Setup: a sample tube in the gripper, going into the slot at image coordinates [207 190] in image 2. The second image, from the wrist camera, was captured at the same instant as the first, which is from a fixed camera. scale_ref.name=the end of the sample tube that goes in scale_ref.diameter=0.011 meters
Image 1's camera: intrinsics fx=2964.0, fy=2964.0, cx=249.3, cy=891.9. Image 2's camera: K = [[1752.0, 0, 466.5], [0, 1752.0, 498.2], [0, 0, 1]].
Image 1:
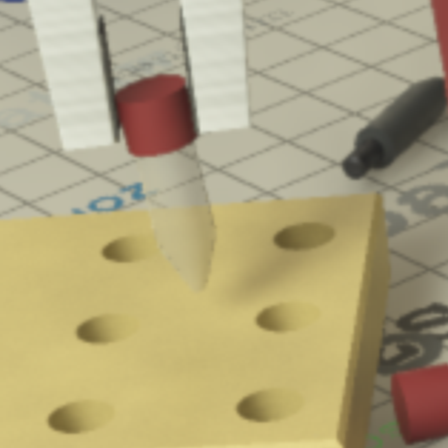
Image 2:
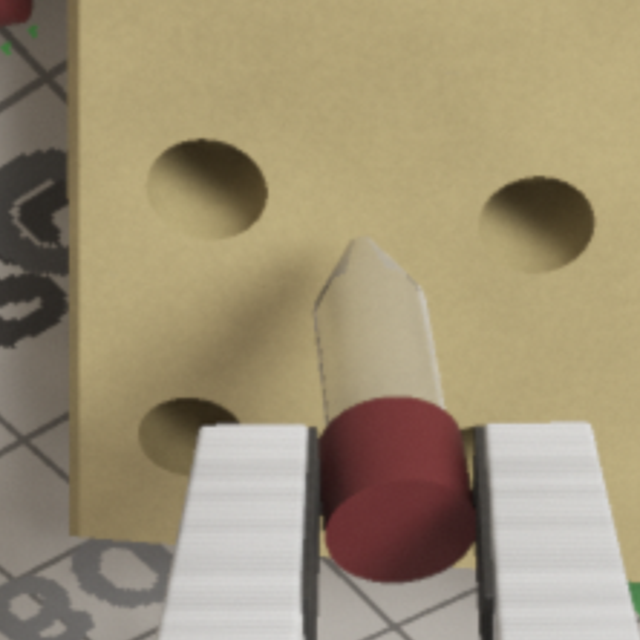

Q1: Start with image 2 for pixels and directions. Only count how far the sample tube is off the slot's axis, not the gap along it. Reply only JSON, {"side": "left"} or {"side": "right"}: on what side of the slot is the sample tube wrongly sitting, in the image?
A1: {"side": "right"}

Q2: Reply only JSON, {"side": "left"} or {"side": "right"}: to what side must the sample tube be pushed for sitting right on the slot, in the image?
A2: {"side": "left"}

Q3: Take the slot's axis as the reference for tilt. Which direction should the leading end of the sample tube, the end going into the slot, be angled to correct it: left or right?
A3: right

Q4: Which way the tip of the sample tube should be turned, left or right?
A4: It should be turned to the right.

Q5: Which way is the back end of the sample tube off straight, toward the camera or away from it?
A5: Away from the camera, by 2°.

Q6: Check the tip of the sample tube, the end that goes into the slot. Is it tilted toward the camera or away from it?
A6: Toward the camera
